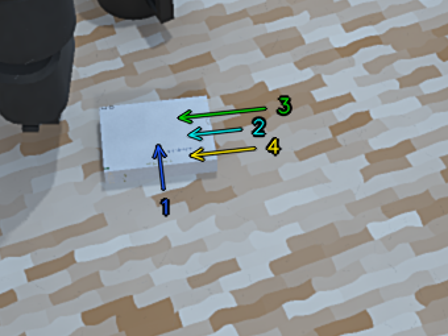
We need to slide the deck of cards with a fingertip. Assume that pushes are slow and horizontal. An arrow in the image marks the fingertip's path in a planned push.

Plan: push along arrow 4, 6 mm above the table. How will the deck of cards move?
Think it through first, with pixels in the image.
The push goes from [254, 148] to [191, 155].
In the image, it goes mostly left.
The center of mass is at [157, 138].
The push's line passes below the center of mass.
Pushing left, below the center of mass, turns it clockwise.
Answer: It slides, and turns clockwise by about 15° (seen from above).
